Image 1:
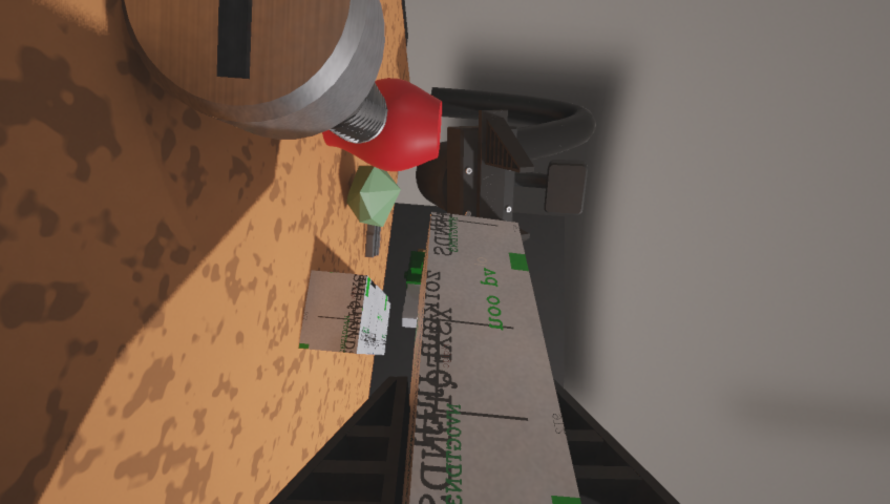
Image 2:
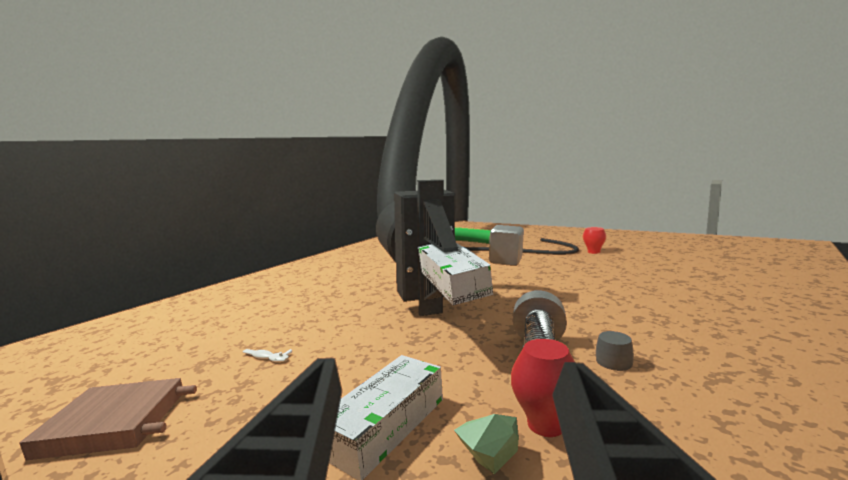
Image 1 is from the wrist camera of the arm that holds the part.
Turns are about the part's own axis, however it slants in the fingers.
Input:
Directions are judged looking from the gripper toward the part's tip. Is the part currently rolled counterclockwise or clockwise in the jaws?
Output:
clockwise
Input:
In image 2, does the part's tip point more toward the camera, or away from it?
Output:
toward
